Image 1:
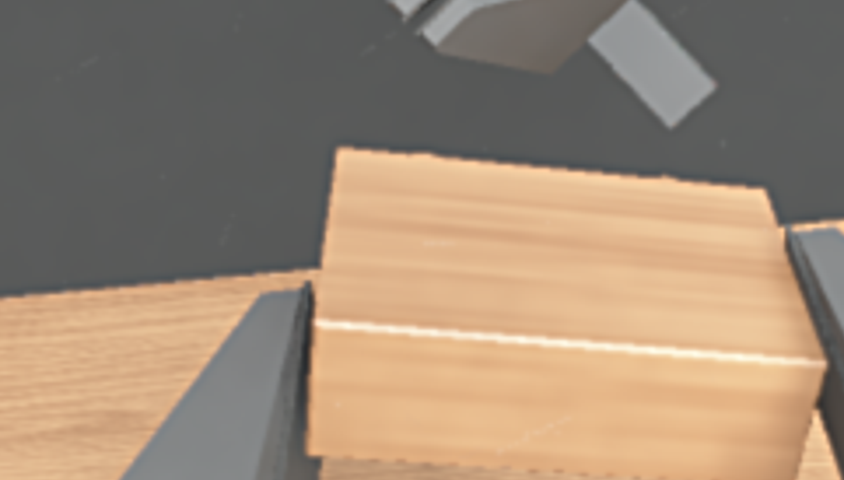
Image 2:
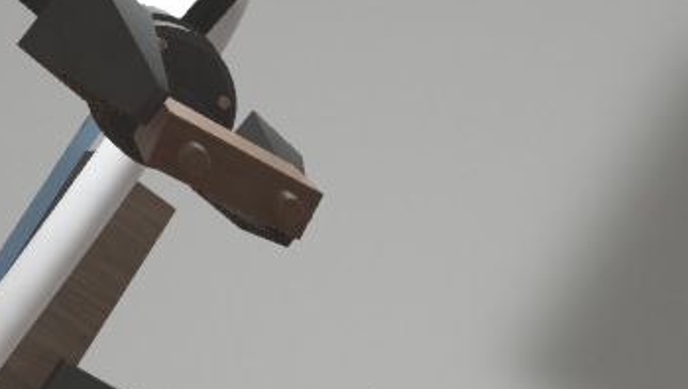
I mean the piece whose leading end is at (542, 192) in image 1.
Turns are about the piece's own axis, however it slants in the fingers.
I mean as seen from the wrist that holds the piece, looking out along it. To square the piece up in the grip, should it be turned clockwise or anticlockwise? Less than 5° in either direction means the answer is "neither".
Anticlockwise
